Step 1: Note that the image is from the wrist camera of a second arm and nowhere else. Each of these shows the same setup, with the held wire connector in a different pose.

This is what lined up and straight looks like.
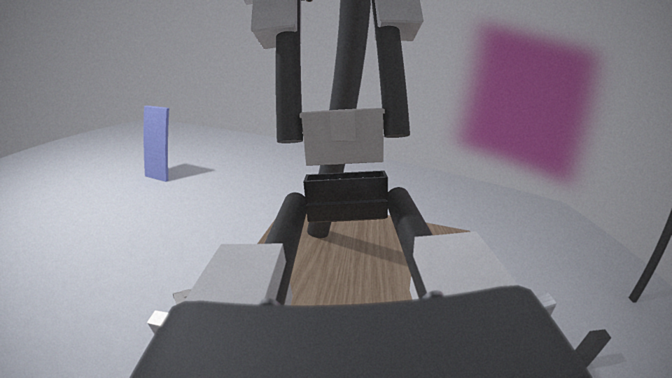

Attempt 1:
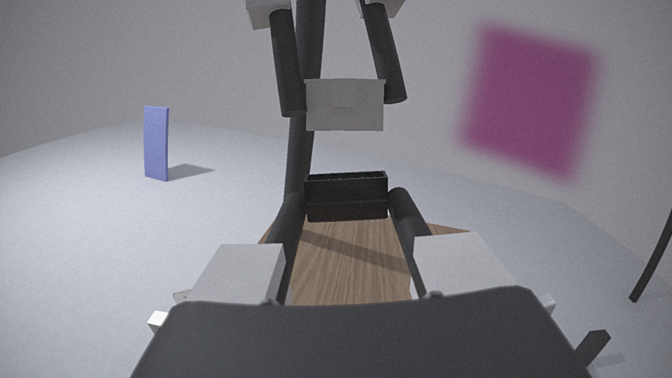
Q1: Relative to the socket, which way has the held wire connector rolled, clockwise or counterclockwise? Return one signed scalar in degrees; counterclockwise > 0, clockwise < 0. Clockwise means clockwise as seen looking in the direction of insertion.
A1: 0

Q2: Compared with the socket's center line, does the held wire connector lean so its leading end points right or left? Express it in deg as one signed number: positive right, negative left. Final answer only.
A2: -3
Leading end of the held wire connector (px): x=344, y=130

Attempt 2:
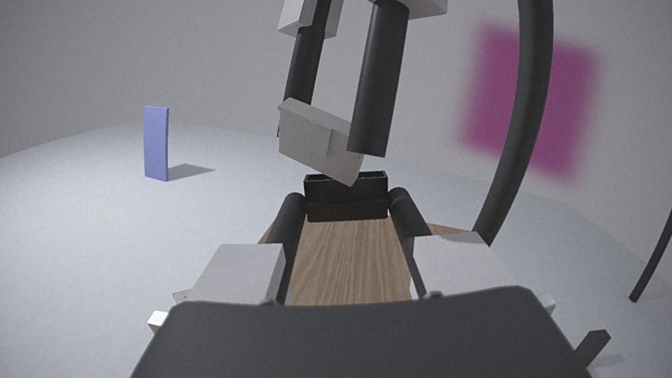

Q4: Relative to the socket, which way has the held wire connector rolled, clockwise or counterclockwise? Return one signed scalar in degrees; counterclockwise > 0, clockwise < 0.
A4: -24

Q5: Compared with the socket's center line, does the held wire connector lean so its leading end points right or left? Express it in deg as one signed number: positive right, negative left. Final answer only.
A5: -11
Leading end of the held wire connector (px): x=317, y=163

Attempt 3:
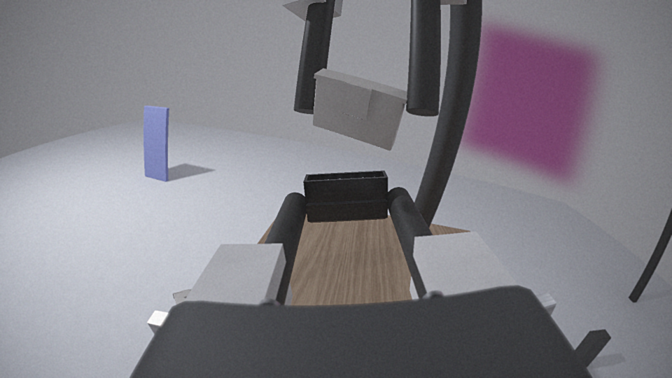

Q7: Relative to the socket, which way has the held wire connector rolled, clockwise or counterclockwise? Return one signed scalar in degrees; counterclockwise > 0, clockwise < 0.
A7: -22

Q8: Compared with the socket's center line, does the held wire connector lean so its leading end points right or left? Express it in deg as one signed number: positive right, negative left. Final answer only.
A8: -10
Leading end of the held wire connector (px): x=353, y=133

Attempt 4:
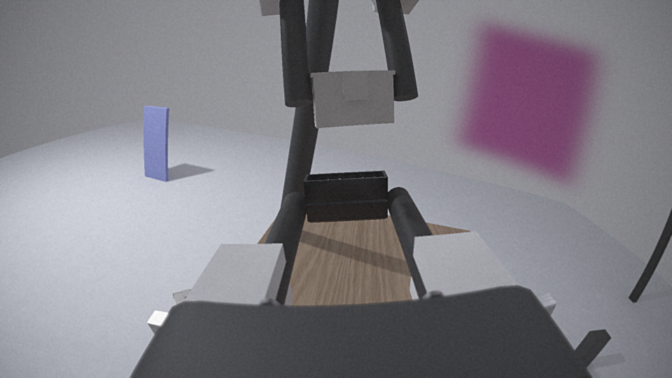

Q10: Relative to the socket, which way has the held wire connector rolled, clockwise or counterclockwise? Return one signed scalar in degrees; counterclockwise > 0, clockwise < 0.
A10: 10

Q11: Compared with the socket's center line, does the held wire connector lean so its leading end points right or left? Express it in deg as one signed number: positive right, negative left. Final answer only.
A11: 0
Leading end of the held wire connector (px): x=354, y=124

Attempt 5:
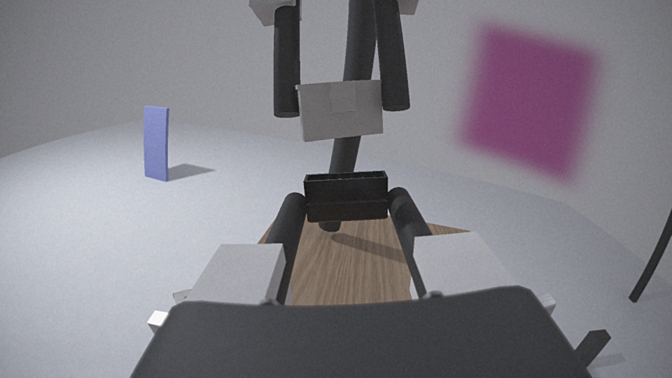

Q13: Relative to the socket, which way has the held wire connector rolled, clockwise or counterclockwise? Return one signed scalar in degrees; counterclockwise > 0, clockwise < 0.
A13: 15

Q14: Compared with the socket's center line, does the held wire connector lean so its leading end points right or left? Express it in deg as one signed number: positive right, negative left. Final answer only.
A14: 1
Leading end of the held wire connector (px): x=343, y=136
